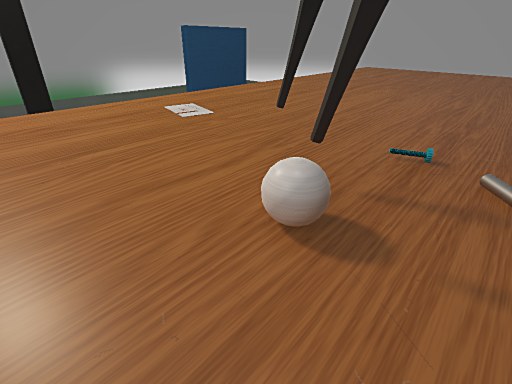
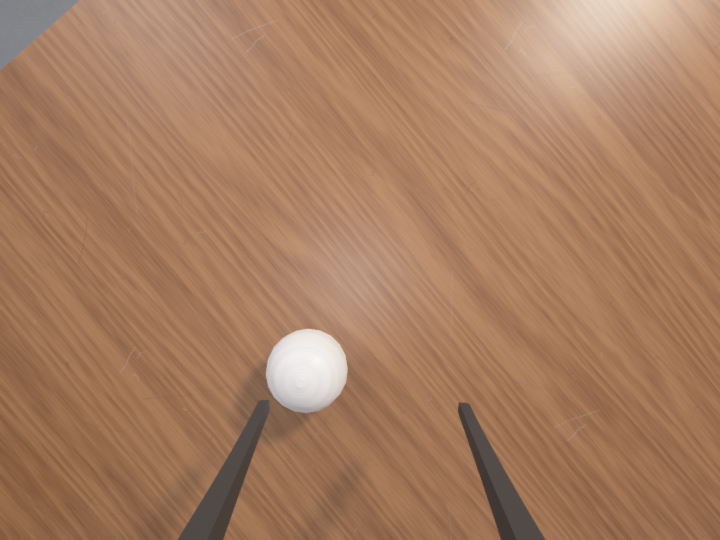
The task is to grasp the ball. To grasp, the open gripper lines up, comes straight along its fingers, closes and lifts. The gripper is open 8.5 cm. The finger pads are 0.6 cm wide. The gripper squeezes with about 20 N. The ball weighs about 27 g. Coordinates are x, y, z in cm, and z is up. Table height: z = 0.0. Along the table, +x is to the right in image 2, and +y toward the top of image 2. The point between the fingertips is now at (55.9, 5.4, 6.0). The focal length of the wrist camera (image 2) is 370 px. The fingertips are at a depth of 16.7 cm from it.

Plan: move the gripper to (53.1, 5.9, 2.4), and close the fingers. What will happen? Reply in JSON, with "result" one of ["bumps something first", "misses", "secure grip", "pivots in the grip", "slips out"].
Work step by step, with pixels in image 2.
Open fingertips: (233, 368) and (389, 370)
Their height above the table: 2.4 cm
Way in: clear.
The fingers overlap it by 2.0 cm from their tips.
Width at the pads: 4.3 cm
Once gripped, the pads press on it about 10° from head-on.
Weight: about 27 g
Center of mass: (307, 369)
The pads can hold that.
Answer: {"result": "secure grip"}

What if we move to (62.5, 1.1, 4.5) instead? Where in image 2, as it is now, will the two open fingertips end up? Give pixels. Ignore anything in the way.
(411, 478) and (585, 481)

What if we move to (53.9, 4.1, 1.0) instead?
(256, 392) and (401, 394)
